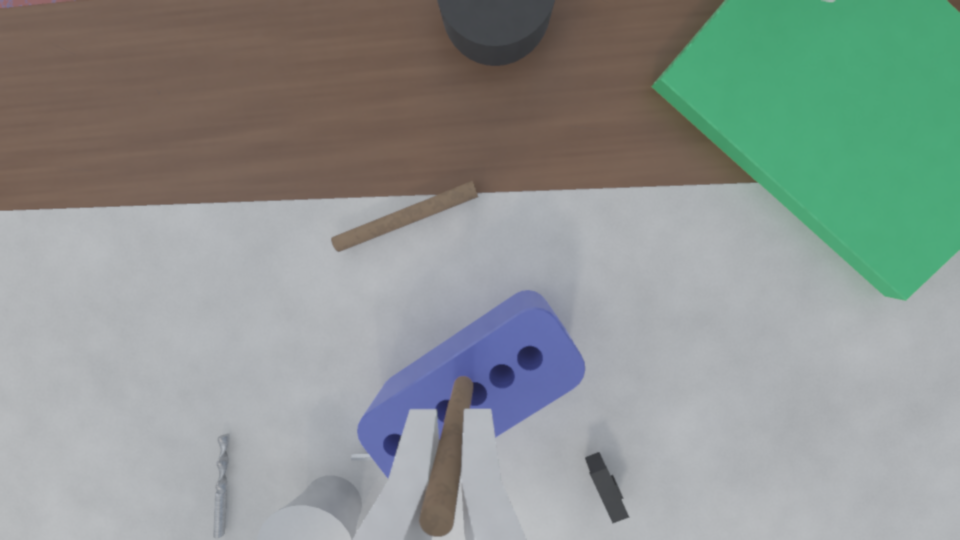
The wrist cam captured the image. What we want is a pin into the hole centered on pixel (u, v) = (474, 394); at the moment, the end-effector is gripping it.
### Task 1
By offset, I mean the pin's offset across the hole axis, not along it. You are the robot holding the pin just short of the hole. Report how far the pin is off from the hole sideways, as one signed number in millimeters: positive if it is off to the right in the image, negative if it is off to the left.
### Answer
-5.0 mm
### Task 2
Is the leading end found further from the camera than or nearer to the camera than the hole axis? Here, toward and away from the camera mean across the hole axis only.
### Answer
Nearer
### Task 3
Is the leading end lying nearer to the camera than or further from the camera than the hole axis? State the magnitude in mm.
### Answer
3.1 mm nearer
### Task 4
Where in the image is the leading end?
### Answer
[463, 385]
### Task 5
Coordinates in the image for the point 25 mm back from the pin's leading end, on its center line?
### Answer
[457, 416]
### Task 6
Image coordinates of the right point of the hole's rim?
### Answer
[487, 396]
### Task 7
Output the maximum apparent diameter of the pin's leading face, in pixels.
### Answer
20
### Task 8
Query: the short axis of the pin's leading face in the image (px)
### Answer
18
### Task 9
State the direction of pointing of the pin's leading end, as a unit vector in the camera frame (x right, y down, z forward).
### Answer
[0.04, -0.14, 0.99]
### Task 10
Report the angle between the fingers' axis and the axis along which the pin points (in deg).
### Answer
20.5
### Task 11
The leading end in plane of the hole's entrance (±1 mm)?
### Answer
Yes
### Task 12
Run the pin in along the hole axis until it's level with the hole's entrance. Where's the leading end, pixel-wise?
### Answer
[463, 385]
